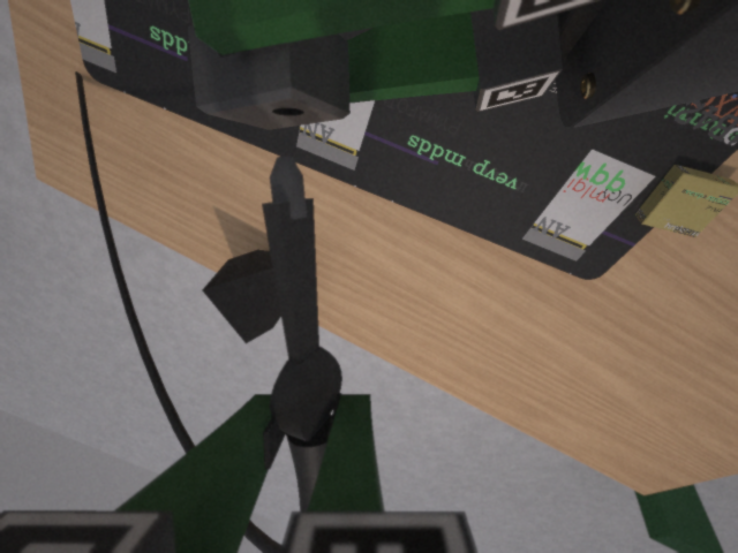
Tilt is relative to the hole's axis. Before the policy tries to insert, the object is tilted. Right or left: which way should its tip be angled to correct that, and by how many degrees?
Right, 2 degrees
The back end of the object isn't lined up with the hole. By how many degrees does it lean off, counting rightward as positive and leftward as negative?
+2°
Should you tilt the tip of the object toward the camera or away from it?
away
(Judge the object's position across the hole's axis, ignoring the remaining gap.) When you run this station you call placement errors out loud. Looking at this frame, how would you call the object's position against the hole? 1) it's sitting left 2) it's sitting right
1
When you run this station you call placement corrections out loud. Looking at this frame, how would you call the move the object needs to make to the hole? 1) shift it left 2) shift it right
2
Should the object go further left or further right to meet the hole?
right
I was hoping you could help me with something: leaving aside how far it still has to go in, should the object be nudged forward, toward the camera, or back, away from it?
back
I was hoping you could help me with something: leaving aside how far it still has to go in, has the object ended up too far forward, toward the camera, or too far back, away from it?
forward
